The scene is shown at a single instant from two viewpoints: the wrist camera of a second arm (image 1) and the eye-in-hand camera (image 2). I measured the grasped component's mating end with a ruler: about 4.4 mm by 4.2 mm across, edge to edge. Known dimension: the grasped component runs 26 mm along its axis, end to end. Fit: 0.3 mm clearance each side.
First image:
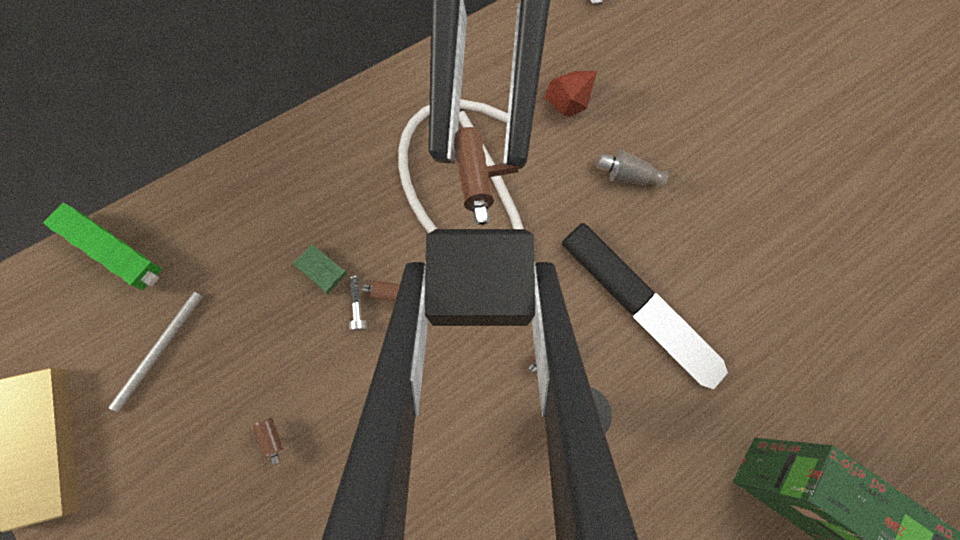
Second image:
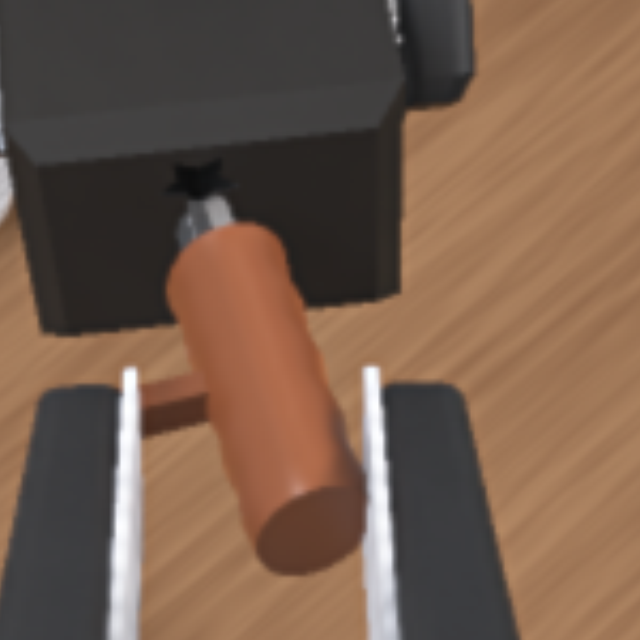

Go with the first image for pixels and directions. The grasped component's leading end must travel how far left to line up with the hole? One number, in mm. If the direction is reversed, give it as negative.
0
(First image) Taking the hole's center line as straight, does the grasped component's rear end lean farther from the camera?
yes
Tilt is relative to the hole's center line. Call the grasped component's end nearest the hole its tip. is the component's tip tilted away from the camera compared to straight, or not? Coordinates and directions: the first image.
no
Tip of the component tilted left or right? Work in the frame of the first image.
Right
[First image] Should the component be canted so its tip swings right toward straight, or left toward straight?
Left
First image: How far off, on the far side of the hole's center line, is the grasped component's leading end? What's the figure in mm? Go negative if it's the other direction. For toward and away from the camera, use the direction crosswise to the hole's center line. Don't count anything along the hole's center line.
0
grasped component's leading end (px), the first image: (482, 223)
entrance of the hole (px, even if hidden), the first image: (483, 232)
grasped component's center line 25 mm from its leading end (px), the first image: (467, 141)
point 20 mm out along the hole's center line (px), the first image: (482, 164)
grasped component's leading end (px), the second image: (202, 209)
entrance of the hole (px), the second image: (198, 182)
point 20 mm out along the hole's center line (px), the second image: (228, 417)
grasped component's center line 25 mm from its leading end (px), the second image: (308, 512)
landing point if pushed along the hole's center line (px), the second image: (199, 180)
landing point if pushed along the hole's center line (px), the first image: (482, 232)
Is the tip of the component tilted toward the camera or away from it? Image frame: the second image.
toward
